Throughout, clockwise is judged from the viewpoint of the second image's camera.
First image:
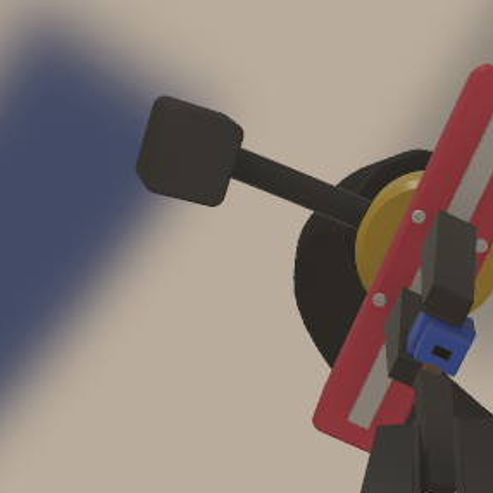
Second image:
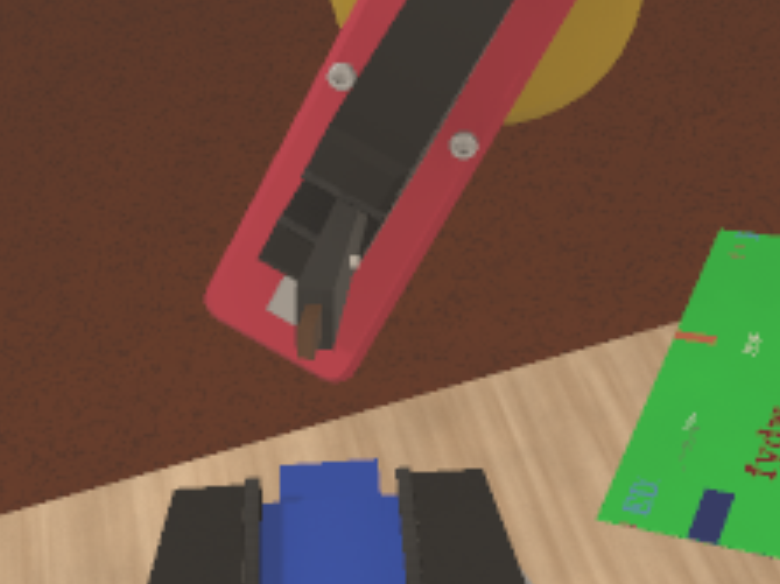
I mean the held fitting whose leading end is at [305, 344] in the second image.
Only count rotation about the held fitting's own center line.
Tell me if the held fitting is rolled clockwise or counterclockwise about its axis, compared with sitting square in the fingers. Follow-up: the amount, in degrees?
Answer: Counterclockwise, 26°

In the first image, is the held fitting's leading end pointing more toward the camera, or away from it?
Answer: Away
